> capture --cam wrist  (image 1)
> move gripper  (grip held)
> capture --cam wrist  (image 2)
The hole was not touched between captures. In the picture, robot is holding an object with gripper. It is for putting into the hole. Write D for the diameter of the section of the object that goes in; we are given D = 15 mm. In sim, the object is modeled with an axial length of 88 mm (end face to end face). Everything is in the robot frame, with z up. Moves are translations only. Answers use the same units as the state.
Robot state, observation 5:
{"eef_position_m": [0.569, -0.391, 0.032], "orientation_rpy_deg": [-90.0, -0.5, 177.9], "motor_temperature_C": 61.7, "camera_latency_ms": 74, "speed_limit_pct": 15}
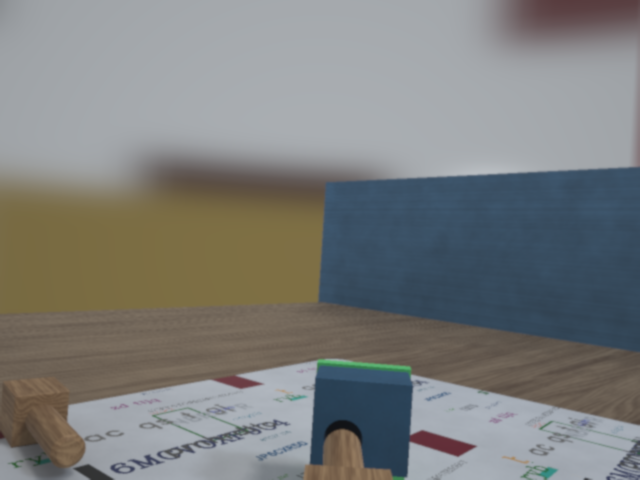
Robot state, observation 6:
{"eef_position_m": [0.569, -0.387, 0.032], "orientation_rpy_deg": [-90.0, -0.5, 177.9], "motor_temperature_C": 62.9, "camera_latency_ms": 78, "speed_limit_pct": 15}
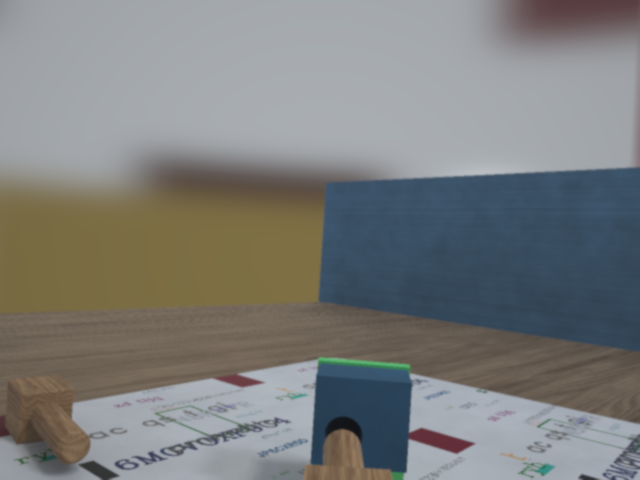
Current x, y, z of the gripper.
[0.569, -0.387, 0.032]
